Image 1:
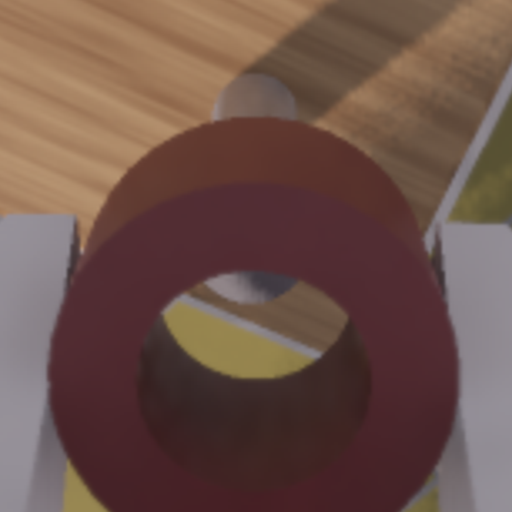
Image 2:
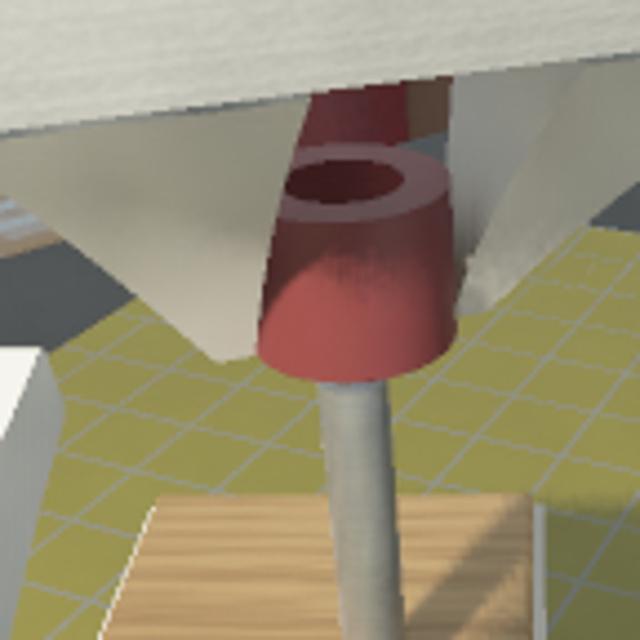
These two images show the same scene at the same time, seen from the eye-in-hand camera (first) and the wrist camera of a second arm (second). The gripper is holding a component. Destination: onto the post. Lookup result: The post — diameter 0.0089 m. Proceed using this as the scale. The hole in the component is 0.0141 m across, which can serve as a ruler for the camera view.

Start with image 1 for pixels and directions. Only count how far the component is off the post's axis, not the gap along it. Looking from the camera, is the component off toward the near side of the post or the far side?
Far side
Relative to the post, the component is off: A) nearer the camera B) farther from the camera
B
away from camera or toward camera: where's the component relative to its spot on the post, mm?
away from camera, 1.2 mm
